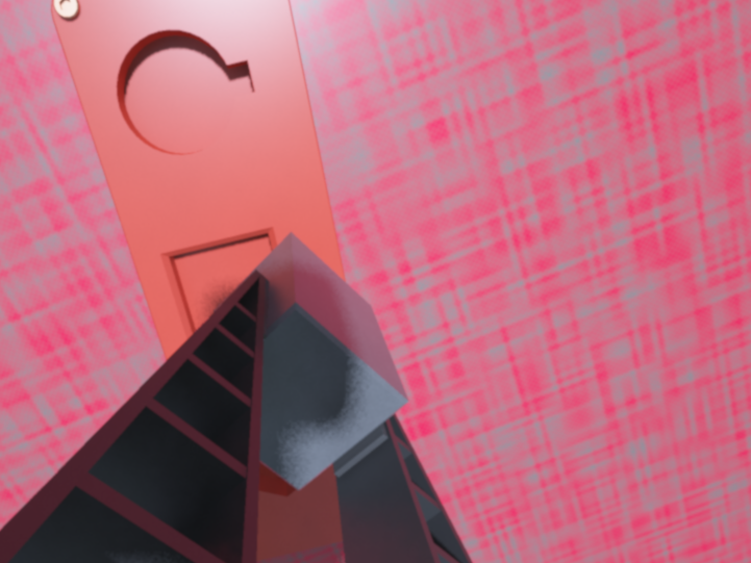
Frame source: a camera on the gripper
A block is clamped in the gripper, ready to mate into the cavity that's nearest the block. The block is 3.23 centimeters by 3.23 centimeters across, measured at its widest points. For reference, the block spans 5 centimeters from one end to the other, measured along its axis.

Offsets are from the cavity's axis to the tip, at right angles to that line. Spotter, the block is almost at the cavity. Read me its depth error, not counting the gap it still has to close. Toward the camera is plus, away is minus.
+2.7 mm

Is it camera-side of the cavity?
Yes.

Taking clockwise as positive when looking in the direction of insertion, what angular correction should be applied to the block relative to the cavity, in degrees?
34°

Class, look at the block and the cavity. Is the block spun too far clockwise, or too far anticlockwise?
anticlockwise

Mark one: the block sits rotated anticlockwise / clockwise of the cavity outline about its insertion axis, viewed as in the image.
anticlockwise

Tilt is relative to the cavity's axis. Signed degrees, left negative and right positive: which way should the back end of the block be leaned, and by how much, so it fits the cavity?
+4°

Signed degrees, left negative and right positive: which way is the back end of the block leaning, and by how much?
-4°

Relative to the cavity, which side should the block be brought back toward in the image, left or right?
Left

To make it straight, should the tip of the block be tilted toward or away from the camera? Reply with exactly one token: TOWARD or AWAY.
AWAY

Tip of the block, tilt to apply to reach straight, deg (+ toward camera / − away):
-5°
